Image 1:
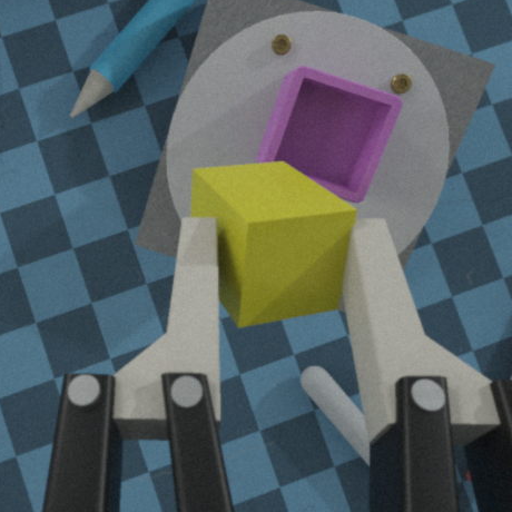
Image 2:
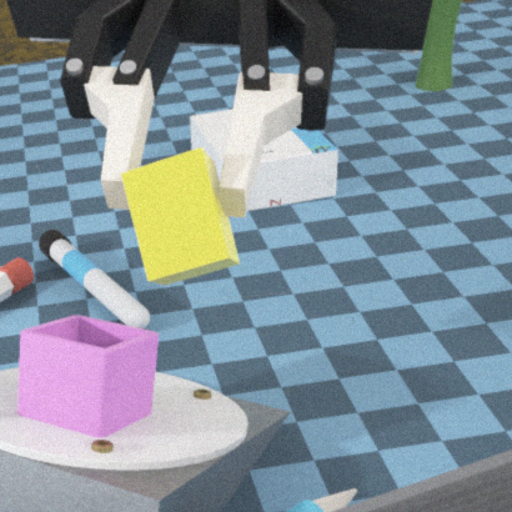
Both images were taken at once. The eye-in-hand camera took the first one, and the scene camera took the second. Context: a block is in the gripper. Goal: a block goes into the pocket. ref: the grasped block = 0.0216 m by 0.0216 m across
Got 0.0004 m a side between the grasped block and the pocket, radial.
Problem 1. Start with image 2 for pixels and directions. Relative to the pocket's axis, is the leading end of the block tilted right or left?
right
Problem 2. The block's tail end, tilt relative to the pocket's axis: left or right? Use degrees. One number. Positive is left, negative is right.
+19
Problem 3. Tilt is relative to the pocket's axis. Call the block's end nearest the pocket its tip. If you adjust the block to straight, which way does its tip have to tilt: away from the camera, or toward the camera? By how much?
Away from the camera, 18 degrees
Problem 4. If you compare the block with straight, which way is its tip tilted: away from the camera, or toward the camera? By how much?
Toward the camera, 18 degrees
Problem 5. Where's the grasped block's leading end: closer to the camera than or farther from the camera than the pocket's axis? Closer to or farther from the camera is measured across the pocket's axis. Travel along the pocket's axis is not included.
farther
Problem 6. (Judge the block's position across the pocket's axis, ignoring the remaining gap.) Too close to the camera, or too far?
Too far.
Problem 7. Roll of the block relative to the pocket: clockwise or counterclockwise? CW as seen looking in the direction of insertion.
counterclockwise
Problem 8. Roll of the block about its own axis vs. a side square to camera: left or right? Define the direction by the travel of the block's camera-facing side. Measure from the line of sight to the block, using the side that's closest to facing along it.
left
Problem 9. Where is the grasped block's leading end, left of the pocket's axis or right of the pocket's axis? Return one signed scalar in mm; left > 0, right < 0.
-26
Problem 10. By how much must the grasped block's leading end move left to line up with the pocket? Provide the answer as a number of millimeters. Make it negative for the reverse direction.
+26
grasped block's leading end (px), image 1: (235, 210)
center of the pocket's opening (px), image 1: (330, 136)
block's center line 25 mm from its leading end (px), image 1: (288, 261)
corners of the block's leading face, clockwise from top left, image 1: (192, 168), (283, 161), (272, 246), (188, 257)
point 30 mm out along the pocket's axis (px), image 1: (362, 144)
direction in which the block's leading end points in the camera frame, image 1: [-0.32, -0.44, 0.84]
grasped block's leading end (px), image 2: (195, 272)
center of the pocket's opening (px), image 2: (91, 331)
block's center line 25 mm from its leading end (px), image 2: (172, 179)
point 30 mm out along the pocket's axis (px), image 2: (99, 214)
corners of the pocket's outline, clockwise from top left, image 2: (31, 330), (78, 317), (149, 332), (104, 348)
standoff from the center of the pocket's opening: 16 mm
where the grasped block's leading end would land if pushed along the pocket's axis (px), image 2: (189, 330)
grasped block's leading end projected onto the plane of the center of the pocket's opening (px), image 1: (233, 198)
